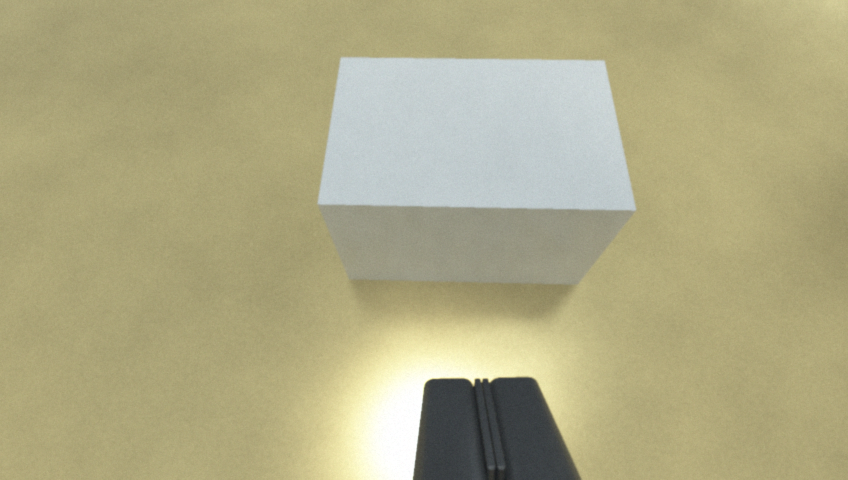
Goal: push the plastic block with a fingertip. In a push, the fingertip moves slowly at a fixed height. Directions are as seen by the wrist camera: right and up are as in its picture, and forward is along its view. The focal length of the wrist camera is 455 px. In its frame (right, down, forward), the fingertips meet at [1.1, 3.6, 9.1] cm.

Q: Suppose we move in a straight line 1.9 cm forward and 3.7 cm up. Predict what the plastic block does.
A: It slides along with almost no turn.
